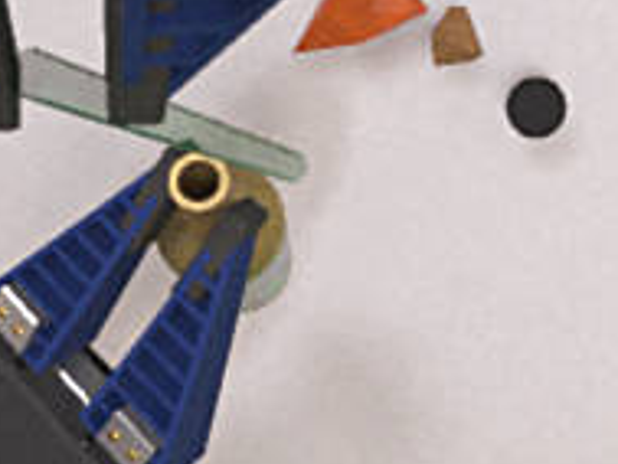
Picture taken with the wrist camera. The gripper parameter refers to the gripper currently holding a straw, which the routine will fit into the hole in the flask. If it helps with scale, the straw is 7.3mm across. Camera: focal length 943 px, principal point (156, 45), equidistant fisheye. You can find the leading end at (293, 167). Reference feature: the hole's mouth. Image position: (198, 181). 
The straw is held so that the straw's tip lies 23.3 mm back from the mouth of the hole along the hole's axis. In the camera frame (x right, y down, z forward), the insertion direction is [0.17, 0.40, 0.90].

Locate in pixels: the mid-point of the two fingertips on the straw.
(63, 93)
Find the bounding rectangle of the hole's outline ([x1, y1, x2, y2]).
[176, 159, 220, 202]
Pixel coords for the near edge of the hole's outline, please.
(204, 201)
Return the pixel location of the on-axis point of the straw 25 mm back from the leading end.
(247, 151)
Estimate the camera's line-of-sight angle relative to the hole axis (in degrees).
17
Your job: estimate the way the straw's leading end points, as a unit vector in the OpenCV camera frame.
[0.50, 0.24, 0.83]
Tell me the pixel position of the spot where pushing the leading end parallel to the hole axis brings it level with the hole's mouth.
(295, 192)
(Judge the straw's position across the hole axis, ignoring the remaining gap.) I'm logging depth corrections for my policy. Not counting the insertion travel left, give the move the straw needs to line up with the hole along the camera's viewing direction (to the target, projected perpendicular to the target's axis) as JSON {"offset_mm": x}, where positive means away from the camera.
{"offset_mm": 10.4}
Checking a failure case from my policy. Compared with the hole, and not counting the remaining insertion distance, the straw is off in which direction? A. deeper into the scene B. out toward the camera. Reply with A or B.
B
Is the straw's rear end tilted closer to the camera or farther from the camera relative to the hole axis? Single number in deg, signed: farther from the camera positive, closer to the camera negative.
-1
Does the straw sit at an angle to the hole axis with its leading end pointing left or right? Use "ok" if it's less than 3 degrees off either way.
Right
